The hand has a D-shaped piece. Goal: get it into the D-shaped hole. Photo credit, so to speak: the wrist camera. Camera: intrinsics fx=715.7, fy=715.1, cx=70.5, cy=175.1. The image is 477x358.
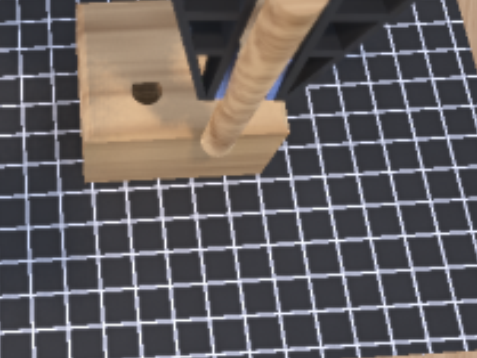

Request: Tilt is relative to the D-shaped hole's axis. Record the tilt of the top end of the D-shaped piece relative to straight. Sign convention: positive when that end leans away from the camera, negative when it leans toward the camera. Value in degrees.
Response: -7°

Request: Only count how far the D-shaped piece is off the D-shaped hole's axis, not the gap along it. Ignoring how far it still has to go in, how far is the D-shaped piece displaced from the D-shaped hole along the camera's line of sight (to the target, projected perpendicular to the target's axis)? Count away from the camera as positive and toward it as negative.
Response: -9.7 mm

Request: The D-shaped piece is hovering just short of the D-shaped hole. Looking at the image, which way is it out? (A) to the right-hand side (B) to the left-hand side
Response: A

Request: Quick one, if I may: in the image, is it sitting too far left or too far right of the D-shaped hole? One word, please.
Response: right

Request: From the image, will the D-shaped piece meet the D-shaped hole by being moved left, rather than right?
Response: Yes
